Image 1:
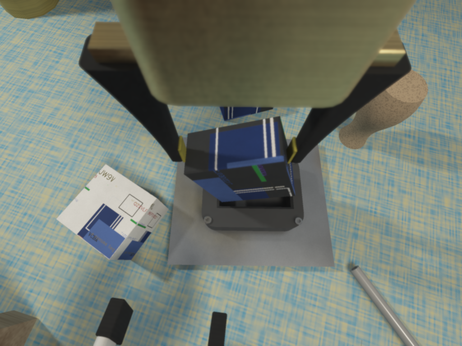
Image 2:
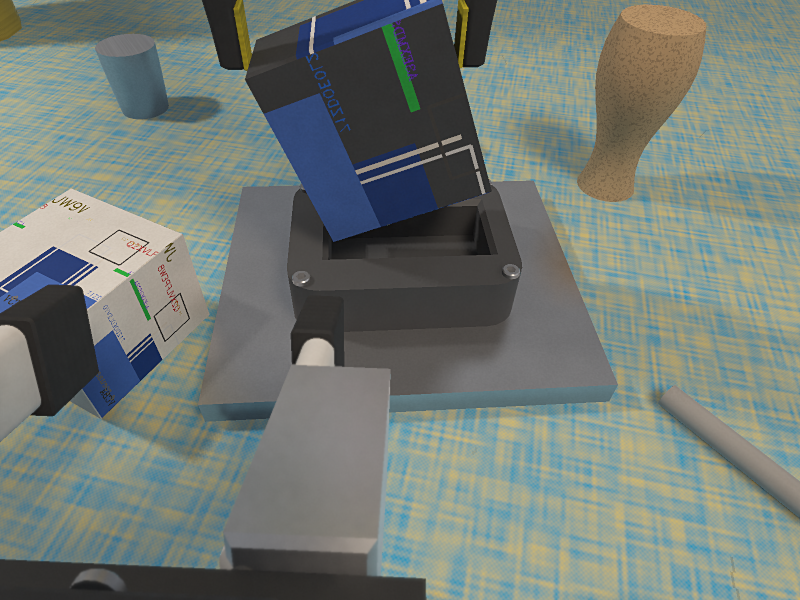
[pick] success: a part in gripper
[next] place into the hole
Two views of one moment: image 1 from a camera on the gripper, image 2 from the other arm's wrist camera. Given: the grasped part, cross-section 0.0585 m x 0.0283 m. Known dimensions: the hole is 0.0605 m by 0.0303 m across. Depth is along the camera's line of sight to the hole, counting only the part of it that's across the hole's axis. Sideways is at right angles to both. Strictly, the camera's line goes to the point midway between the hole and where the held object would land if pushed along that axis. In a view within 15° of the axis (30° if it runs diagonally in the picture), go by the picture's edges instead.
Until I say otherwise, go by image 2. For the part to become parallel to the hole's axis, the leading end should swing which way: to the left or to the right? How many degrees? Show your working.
Leading end at (408, 196)
50 mm back along its center line: (358, 69)
If it were straight, that would be at (413, 61)
The difference has a component of 55.8 px to the left
At about 3.26 px/mm, that's 55.8 / 3.26 = 17.1 mm
Its rear end leans asin(17.1 / 50) = 20° that way, so its leading end points to the right
=> Left, 20°
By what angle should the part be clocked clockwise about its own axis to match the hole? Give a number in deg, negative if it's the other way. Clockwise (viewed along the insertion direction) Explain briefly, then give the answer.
Across its leading end, its midline runs from (337, 219) to (482, 172)
Matched to the hole, that would run from (337, 219) to (482, 172)
So it's rolled about 0°
=> 0
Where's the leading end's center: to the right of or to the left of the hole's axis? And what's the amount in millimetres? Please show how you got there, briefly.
Leading end at (408, 196), hole at (407, 227)
Gap along the axis ≈ 13.7 mm
Pushed straight in, it lands at (406, 225)
Its miss has a component of 0.6 px to the left
Scale that way ≈ 2.59 px/mm
Offset = 0.6 / 2.59 = 0.2 mm
=> Left, 0.2 mm
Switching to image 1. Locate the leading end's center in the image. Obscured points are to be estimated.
(256, 182)
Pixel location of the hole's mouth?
(254, 188)
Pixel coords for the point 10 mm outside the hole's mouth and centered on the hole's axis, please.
(256, 185)
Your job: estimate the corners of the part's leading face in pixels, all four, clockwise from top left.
(224, 171), (290, 163), (294, 195), (223, 201)
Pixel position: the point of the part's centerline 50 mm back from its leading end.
(237, 156)
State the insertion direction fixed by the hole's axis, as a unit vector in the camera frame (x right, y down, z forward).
[-0.01, 0.36, 0.93]
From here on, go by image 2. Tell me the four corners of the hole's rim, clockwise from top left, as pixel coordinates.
(328, 205), (477, 201), (491, 251), (327, 256)
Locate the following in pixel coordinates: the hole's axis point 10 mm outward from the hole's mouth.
(408, 206)
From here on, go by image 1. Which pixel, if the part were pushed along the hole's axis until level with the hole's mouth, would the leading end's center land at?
(254, 187)
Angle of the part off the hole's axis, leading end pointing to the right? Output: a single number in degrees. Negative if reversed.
19
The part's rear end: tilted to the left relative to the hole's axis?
Yes
